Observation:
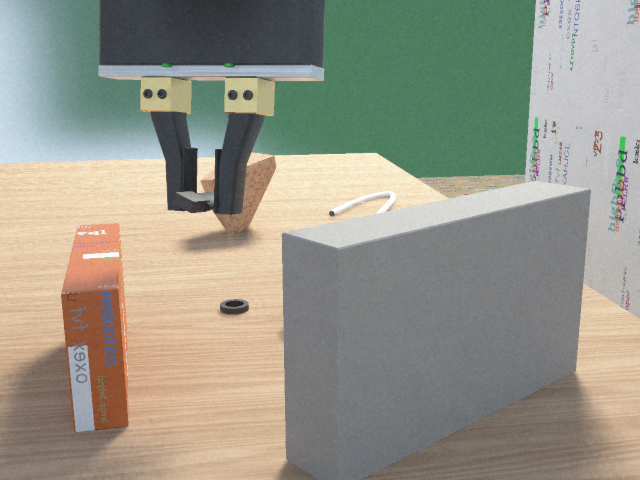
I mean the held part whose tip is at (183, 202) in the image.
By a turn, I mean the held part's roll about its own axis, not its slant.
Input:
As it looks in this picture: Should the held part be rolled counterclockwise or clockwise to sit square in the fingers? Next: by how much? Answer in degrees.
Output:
19° counterclockwise
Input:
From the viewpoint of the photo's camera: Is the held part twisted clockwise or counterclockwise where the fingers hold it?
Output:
Clockwise
